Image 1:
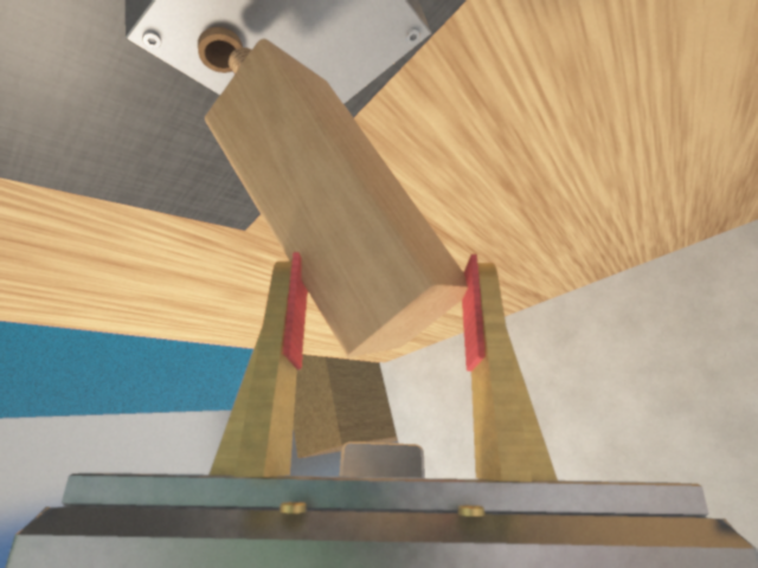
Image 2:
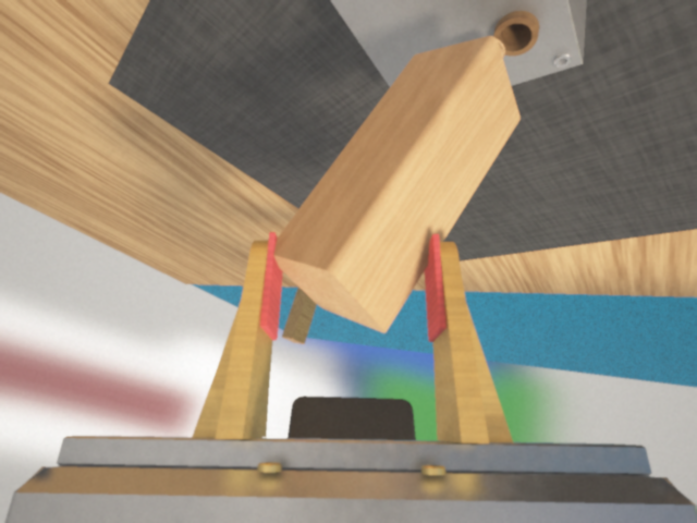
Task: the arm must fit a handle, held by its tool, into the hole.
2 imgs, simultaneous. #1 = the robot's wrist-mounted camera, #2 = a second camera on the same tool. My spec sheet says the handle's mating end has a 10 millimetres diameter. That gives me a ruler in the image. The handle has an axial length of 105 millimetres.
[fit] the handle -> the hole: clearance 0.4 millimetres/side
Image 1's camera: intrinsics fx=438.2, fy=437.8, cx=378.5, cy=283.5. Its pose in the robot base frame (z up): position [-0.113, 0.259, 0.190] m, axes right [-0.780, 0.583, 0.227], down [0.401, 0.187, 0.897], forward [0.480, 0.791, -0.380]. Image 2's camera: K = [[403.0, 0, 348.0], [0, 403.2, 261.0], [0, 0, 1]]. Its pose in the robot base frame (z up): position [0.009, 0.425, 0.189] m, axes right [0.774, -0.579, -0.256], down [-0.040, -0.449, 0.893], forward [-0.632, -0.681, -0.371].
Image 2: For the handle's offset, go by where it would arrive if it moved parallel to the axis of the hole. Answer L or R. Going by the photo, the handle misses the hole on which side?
L

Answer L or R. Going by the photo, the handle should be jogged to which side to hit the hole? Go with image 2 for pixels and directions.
R

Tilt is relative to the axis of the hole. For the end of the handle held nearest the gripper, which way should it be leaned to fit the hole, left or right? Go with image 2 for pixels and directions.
right

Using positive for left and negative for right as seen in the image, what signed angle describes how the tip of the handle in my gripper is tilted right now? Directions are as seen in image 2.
-17°

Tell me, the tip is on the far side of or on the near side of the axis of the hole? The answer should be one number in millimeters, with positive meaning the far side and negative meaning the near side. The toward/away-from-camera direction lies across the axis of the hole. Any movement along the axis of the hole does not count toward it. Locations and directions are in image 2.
0.1
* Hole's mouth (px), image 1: (221, 54)
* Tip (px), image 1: (242, 60)
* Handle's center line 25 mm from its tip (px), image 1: (275, 110)
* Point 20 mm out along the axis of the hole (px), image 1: (227, 98)
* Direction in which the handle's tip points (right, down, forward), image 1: [-0.51, -0.79, 0.34]
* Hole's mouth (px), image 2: (515, 37)
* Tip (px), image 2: (491, 50)
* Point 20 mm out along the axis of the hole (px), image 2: (509, 79)
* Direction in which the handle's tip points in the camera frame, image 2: [0.54, -0.78, 0.32]
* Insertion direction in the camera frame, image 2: [0.26, -0.89, 0.37]
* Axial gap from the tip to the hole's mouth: 6.3 mm
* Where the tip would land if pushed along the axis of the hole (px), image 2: (494, 37)
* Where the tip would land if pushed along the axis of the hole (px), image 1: (240, 47)
